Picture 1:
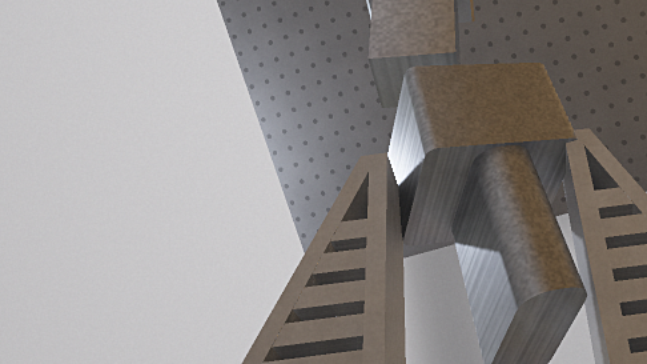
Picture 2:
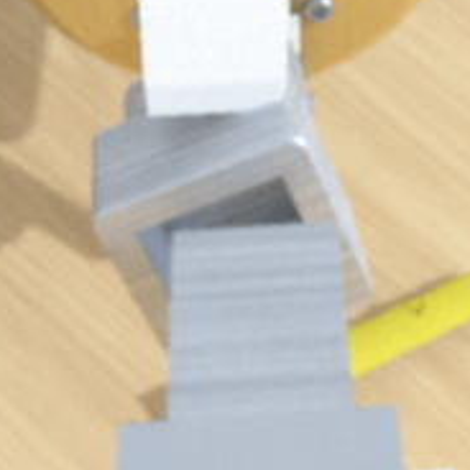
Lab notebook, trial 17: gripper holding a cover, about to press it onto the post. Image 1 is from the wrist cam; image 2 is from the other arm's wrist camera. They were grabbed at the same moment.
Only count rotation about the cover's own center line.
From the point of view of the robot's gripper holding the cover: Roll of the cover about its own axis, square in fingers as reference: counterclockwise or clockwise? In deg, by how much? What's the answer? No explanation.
clockwise, 18 degrees

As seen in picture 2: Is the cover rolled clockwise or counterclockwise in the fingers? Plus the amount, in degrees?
counterclockwise, 18 degrees
